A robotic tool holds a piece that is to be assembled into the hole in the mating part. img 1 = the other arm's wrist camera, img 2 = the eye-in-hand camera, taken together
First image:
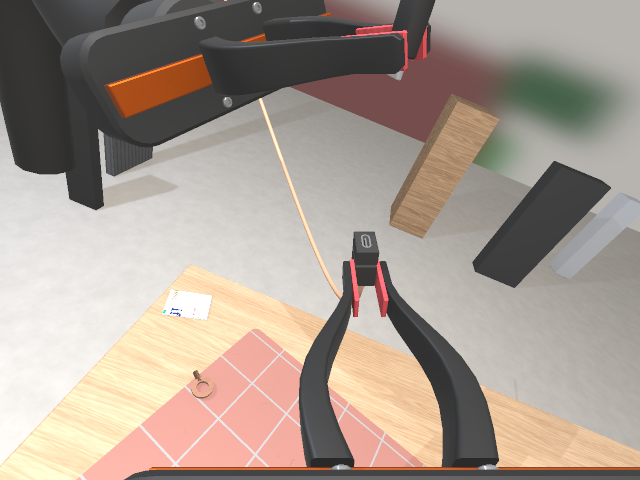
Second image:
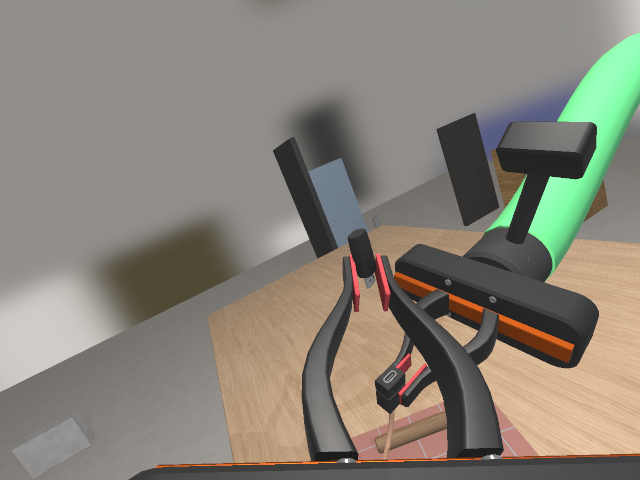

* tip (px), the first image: [393, 77]
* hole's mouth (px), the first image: [366, 241]
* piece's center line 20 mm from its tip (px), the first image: [414, 8]
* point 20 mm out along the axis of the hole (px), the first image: [370, 205]
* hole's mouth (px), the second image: [389, 376]
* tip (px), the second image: [371, 284]
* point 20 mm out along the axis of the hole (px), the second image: [388, 353]
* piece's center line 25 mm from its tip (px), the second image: [358, 239]
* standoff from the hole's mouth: 70 mm
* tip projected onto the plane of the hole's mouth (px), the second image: [379, 377]
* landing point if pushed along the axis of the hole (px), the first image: [372, 235]
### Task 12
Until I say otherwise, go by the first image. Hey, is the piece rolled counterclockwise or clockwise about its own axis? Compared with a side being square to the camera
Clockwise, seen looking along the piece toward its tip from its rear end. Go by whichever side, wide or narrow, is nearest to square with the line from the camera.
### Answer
counterclockwise
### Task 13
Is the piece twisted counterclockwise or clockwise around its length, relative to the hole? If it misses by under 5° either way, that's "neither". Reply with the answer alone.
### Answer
counterclockwise
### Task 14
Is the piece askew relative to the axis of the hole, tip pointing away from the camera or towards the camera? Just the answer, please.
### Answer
towards
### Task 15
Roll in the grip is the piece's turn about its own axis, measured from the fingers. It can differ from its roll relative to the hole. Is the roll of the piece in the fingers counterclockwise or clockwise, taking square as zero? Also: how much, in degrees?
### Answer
clockwise, 32.1°
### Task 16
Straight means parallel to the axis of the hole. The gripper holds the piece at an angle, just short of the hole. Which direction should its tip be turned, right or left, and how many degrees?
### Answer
Right, 11.6 degrees
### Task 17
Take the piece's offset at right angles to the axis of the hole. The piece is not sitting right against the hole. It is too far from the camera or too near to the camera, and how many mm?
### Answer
Too far from the camera, by 5 mm.
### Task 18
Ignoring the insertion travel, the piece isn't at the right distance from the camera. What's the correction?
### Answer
Bring it closer to the camera.
